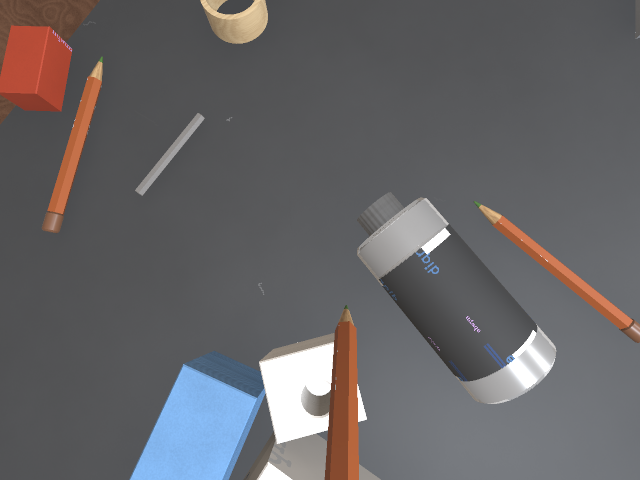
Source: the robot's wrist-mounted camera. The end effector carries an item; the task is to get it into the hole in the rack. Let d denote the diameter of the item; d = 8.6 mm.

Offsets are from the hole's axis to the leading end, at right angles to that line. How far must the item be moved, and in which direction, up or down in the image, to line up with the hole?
38.4 mm down

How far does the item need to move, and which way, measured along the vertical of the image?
38.4 mm toward the bottom

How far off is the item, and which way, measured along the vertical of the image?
38.4 mm toward the top

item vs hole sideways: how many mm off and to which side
12.3 mm, right

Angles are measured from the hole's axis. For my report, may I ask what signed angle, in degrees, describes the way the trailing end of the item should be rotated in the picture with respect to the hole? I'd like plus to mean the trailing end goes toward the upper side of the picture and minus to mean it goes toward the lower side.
+34°

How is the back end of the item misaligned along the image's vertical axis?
Tilted down

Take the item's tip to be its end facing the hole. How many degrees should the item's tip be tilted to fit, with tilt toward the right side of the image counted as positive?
-4°

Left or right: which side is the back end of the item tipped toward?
Left

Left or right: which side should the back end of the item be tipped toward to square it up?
Right
